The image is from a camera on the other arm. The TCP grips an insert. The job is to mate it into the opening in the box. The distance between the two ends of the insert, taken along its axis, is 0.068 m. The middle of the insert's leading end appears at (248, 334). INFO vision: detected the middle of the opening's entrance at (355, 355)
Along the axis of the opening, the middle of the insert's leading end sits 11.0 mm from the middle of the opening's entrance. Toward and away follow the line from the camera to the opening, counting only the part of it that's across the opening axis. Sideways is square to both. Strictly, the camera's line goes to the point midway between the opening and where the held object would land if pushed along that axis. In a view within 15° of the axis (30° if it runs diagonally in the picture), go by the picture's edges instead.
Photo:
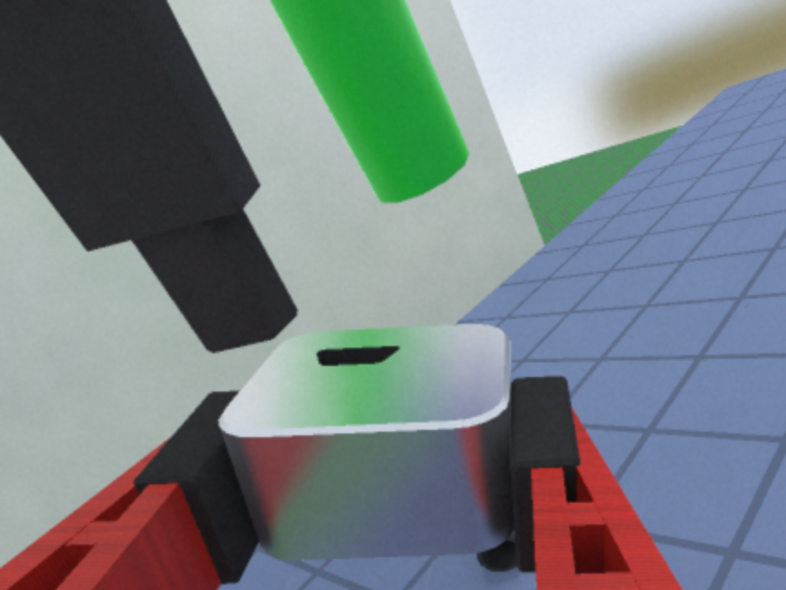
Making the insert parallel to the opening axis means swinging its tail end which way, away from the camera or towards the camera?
Away
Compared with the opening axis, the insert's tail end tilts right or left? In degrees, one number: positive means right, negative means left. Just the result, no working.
-14
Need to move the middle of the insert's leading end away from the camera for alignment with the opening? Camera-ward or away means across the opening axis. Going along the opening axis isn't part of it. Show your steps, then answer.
Tip at (248, 334), opening at (355, 355)
Gap along the axis ≈ 11.0 mm
Pushed straight in, it lands at (274, 425)
Its miss has a component of 52.2 px towards the camera
Scale that way ≈ 3.28 px/mm
Offset = 52.2 / 3.28 = 15.9 mm
=> Yes
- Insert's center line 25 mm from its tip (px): (84, 70)
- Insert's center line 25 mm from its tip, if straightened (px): (167, 54)
